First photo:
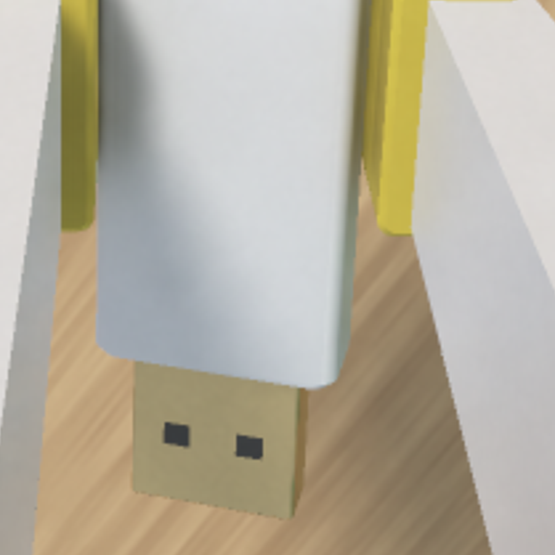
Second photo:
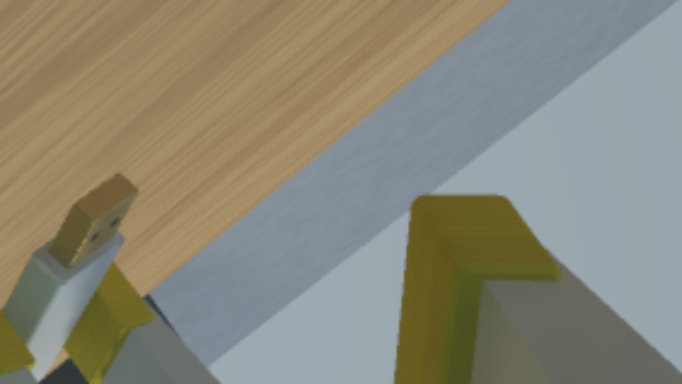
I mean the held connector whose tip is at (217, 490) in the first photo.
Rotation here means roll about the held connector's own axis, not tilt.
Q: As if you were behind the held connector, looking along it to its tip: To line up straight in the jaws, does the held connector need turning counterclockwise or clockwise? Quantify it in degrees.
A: counterclockwise, 15°
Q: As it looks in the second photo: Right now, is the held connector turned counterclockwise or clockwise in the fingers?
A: counterclockwise
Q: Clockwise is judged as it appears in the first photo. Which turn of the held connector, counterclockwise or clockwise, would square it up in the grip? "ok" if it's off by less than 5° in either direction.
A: counterclockwise
